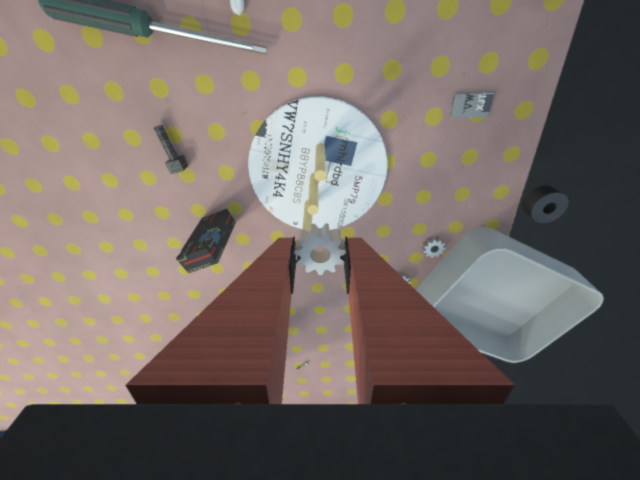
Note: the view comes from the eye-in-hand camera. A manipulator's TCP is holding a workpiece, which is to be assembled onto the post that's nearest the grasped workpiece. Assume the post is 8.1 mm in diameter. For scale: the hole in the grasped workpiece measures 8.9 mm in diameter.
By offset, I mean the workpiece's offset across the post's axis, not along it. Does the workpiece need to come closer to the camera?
No.
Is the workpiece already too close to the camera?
Yes
